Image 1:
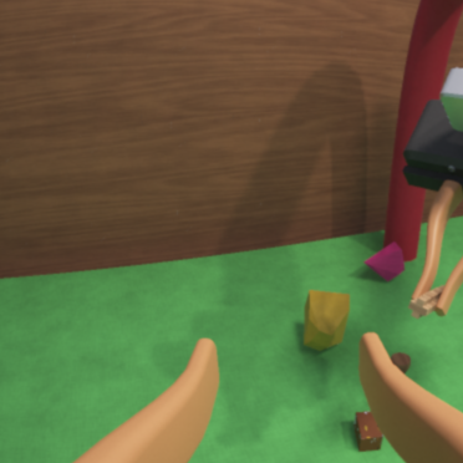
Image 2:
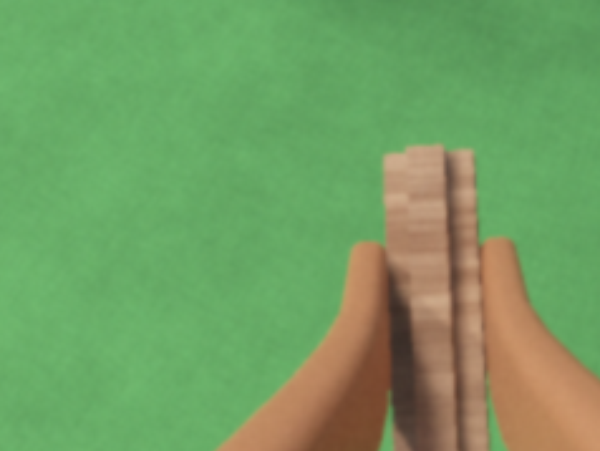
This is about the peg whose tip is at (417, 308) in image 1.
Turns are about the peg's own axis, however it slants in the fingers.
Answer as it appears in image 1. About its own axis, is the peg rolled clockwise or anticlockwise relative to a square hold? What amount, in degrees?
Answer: 6° clockwise
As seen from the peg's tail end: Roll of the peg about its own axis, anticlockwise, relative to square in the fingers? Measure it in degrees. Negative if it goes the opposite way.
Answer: 6
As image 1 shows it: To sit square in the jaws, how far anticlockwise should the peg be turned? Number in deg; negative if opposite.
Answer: 6
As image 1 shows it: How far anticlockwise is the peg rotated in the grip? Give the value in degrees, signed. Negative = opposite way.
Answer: -6
